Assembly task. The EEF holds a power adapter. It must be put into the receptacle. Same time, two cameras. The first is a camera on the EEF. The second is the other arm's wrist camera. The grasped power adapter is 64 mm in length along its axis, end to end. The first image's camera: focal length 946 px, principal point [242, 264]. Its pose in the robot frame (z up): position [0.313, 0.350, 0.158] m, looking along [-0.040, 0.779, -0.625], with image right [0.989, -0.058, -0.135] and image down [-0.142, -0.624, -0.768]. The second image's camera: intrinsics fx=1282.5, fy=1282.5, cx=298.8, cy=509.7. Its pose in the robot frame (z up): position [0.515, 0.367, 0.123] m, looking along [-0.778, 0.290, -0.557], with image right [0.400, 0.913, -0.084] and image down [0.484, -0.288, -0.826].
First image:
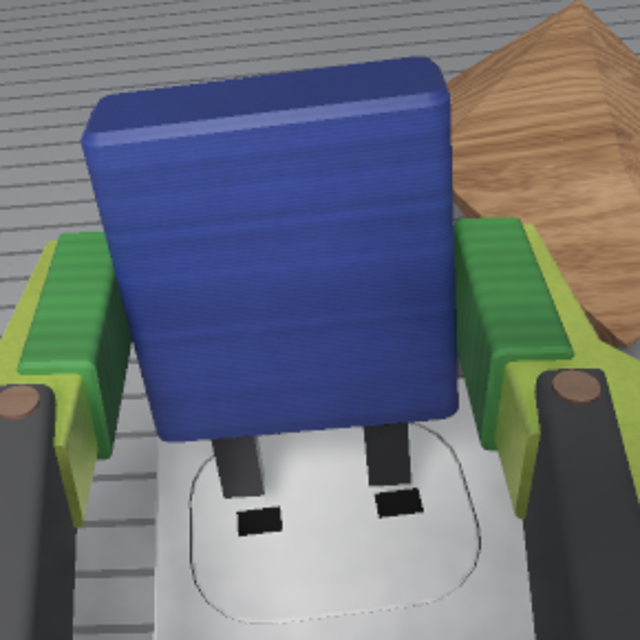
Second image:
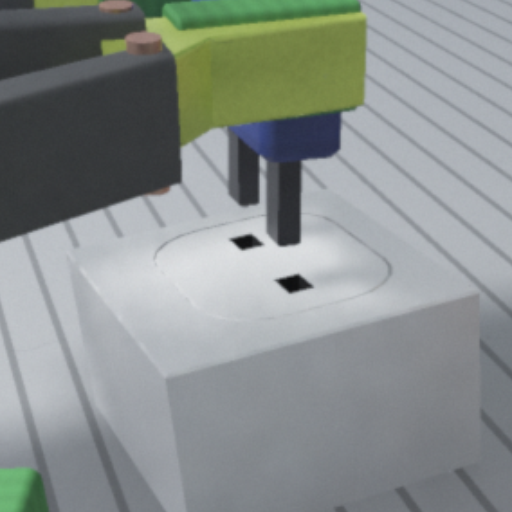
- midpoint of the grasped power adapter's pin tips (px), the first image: [316, 483]
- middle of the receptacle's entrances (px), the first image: [328, 512]
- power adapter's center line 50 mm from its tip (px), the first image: [275, 198]
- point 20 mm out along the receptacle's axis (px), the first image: [317, 427]
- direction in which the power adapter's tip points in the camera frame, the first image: [0.14, 0.83, 0.54]
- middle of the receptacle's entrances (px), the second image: [269, 262]
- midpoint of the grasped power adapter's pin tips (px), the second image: [262, 220]
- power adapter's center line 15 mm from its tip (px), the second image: [262, 134]
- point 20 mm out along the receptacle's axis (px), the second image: [257, 150]
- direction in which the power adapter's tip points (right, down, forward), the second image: [-0.01, 0.85, 0.52]
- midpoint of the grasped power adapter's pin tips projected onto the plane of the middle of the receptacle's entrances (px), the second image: [266, 259]
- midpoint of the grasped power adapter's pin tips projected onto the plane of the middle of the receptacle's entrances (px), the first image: [320, 512]
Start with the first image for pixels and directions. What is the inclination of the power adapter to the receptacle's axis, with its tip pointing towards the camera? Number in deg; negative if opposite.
6
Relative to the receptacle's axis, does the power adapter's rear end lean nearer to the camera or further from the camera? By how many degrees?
further, 6°
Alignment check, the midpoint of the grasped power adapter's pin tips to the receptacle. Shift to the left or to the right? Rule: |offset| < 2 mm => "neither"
neither
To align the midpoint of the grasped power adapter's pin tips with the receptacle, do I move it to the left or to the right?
right
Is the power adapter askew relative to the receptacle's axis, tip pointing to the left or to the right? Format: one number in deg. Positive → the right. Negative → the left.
0
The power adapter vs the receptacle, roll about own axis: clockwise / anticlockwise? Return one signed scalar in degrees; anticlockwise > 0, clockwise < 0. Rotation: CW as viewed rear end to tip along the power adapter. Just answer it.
-4
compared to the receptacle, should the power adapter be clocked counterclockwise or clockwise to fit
counterclockwise
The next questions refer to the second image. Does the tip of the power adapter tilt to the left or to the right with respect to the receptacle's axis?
left
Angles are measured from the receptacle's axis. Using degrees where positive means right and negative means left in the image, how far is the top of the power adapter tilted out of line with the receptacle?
6°
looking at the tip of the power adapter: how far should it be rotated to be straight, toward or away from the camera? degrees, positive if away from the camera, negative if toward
+2°
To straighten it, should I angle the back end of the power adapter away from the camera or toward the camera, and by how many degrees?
Toward the camera, 2 degrees
